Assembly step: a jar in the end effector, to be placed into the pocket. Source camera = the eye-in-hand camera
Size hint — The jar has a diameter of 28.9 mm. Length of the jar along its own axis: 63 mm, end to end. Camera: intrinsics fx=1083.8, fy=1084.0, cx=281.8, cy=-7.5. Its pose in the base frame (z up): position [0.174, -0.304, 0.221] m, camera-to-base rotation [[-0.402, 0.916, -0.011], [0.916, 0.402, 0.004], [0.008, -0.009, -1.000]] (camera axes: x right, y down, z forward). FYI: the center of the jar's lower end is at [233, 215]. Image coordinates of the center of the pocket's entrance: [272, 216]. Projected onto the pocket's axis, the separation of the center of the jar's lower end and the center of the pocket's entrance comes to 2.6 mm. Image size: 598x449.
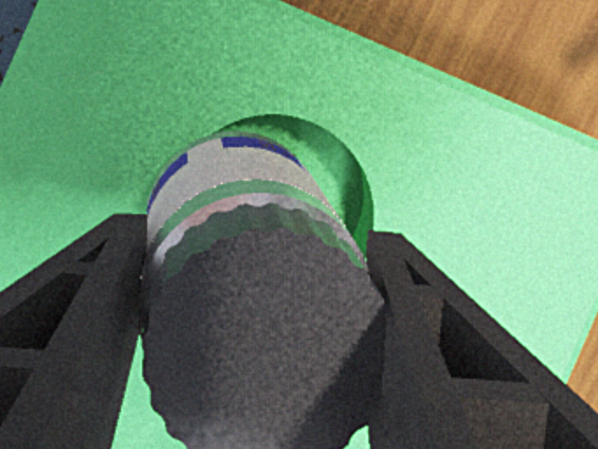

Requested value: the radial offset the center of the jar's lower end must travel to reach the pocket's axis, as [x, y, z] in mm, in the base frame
[-2.1, 6.2, 0.0]
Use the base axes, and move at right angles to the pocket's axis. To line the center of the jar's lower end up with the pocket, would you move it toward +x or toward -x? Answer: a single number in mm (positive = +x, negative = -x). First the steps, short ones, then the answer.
Move to the right ≈ 6.5 mm, along [-0.40, 0.92, 0.00]
Move toward the bottom of the picture ≈ 0.6 mm, along [0.92, 0.40, 0.00]
x: 6.5 × -0.4 + 0.6 × 0.92 = -2.0 mm
Answer: -2.0
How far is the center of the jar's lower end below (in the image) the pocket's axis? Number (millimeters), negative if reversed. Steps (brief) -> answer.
Leading end at [233, 215], pocket at [272, 216]
Gap along the axis ≈ 2.6 mm
Pushed straight in, it lands at [233, 212]
Its miss has a component of 3.7 px toward the top of the picture
Scale that way ≈ 5.95 px/mm
Offset = 3.7 / 5.95 = 0.6 mm
Answer: -0.6
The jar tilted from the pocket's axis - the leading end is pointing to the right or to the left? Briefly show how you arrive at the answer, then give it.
Leading end at [233, 215]
50 mm back along its center line: [258, 313]
If it were straight, that would be at [217, 297]
The difference has a component of 40.7 px to the right
At about 8.34 px/mm, that's 40.7 / 8.34 = 4.9 mm
Its rear end leans asin(4.9 / 50) = 6° that way, so its leading end points to the left
Answer: left
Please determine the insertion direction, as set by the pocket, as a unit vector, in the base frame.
[0.00, 0.00, -1.00]
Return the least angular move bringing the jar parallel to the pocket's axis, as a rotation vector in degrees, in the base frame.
[6, 0, 0]
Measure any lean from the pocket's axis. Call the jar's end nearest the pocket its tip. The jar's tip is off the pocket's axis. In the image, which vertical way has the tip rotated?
Up
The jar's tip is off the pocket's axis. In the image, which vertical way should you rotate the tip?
Down
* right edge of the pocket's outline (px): [374, 215]
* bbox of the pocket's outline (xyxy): [170, 114, 374, 318]
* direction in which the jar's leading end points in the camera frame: [-0.11, -0.03, 0.99]
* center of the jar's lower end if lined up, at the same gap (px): [272, 219]
